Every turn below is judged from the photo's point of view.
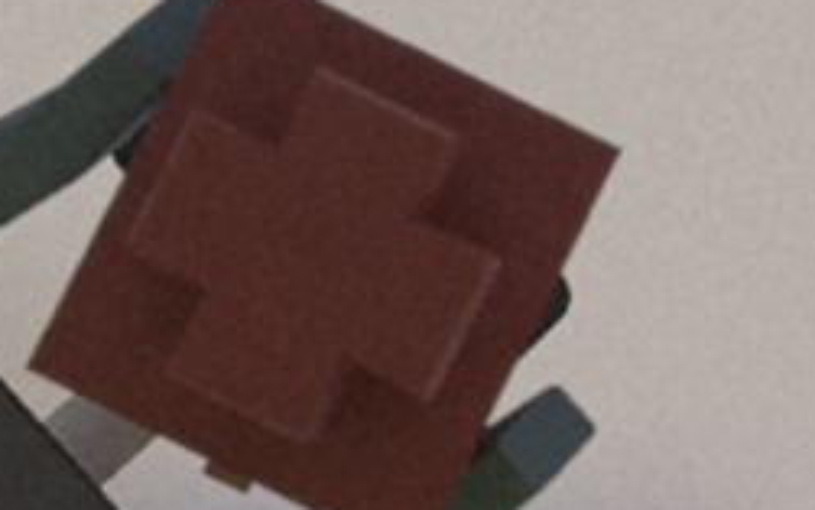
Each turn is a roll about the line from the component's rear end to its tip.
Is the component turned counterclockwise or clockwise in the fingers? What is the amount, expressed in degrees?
counterclockwise, 22°

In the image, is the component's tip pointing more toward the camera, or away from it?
toward
